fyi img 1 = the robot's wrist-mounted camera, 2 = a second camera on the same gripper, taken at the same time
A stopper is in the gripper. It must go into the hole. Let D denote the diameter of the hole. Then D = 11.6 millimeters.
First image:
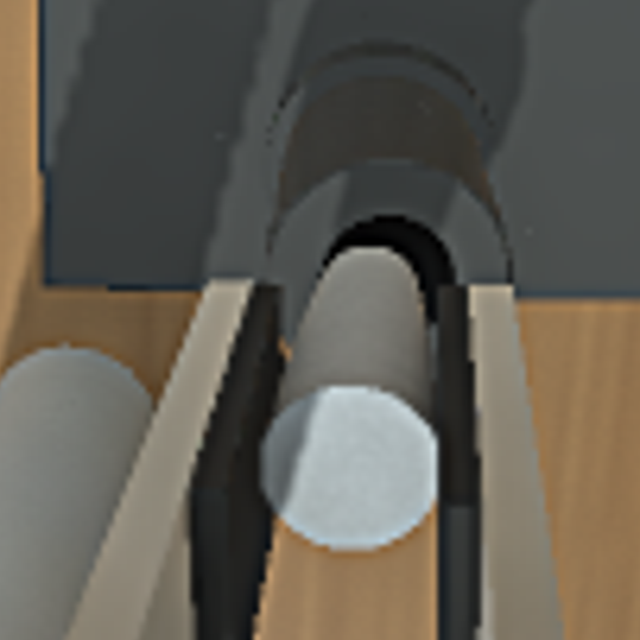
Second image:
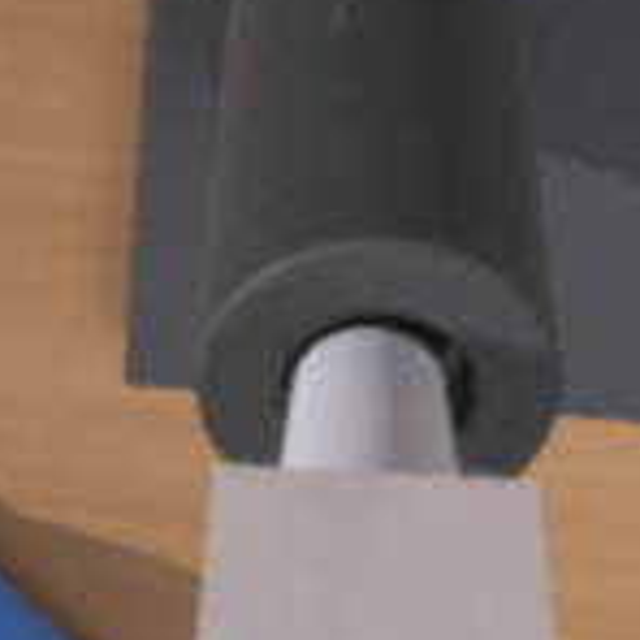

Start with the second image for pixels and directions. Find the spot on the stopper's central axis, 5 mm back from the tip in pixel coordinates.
[369, 450]
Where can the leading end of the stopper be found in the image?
[369, 390]
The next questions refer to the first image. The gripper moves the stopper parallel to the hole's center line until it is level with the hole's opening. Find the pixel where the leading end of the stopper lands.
[369, 287]
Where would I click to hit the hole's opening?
[388, 280]
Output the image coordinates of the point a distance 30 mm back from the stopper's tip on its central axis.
[354, 431]
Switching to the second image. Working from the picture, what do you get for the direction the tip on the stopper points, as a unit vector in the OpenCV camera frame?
[0.00, -0.39, 0.92]
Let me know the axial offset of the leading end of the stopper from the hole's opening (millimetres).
2 mm
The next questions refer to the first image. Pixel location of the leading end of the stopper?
[369, 293]
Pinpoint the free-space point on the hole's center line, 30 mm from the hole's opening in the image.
[396, 412]
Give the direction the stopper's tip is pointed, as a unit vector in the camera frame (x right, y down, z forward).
[0.01, -0.16, 0.99]
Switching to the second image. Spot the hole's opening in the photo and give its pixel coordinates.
[378, 392]
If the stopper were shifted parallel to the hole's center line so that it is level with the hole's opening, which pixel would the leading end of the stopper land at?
[369, 369]
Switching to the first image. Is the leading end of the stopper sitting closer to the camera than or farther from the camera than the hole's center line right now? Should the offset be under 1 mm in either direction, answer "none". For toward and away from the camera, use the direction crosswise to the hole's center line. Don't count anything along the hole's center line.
none
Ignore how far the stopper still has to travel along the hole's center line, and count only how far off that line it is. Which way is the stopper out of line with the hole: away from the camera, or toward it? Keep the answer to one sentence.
It is out of line away from the camera.
